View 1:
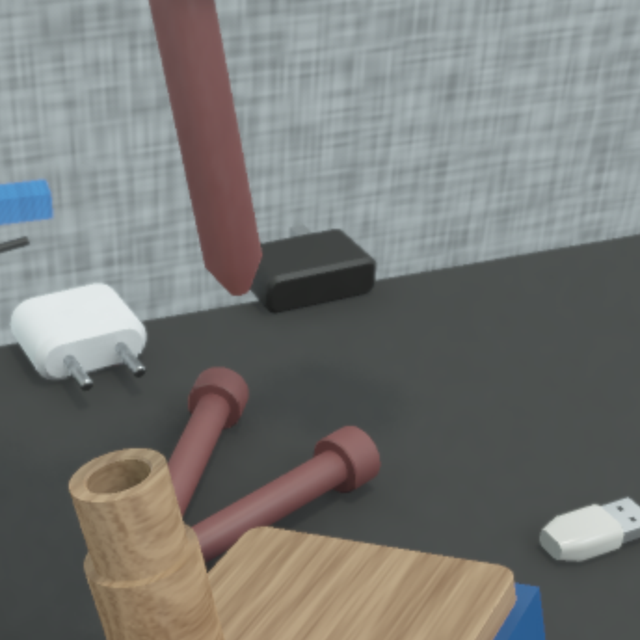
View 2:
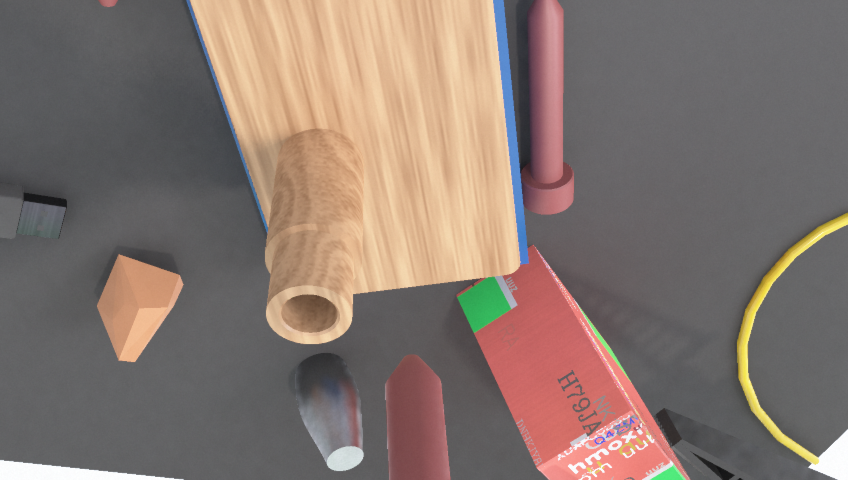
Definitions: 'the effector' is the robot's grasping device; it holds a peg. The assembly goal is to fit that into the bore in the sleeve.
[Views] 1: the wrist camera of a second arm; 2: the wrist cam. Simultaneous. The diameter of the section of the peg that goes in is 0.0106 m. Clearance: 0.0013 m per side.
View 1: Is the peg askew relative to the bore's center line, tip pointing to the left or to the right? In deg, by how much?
left, 1 deg

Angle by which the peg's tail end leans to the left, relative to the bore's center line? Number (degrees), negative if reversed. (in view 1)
-1

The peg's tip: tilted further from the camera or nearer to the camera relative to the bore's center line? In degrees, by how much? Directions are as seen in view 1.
further, 1 deg

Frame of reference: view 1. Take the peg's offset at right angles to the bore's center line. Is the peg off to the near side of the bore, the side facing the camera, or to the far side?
near

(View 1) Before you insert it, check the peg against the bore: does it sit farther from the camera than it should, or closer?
Closer

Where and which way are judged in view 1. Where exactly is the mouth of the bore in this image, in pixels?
(117, 474)

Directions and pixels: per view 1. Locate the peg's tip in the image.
(239, 292)

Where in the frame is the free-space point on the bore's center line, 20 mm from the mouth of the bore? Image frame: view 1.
(91, 385)

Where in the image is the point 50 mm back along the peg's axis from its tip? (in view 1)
(184, 12)

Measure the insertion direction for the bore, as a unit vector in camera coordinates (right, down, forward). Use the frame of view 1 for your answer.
[0.23, 0.86, 0.45]

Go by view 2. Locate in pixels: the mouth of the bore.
(309, 315)

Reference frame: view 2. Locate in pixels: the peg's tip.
(411, 360)

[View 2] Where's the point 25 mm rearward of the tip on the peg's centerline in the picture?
(419, 470)

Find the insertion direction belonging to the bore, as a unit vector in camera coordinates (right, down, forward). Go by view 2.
[-0.03, -0.68, 0.74]

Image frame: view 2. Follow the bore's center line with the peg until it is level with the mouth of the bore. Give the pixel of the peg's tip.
(408, 247)

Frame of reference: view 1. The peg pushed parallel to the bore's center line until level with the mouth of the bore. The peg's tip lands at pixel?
(273, 443)
